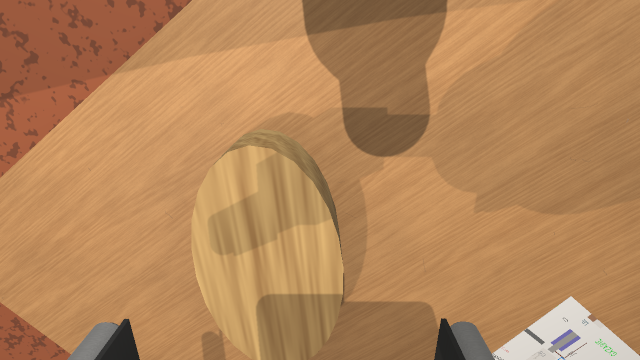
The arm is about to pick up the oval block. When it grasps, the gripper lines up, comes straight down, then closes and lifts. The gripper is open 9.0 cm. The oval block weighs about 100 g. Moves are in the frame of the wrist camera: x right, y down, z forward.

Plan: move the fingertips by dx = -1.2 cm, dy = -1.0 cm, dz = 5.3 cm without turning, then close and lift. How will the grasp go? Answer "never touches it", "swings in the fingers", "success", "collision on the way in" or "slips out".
success
